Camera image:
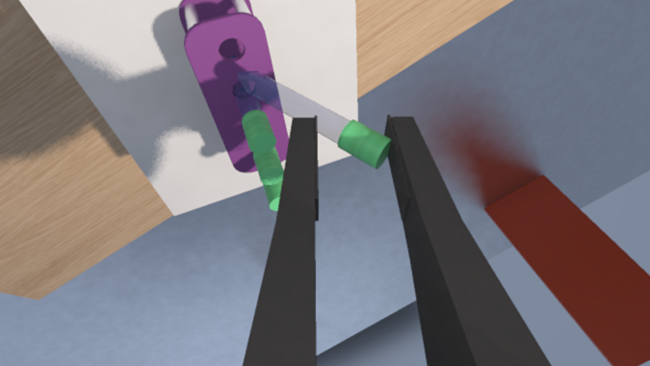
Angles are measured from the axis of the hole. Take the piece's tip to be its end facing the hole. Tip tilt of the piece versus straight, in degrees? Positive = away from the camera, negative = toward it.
-9°
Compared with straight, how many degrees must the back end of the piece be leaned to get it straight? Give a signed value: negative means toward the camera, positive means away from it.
-9°
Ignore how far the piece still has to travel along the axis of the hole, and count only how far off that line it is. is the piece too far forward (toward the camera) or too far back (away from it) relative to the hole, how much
too far back, 2.7 mm
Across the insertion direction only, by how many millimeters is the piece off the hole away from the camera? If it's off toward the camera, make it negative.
+2.7 mm
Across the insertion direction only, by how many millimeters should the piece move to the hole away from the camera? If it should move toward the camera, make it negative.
-2.7 mm
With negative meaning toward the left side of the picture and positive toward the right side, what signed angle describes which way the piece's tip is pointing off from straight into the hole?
-32°
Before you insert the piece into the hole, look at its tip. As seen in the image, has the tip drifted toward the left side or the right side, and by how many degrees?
The left side, 32 degrees
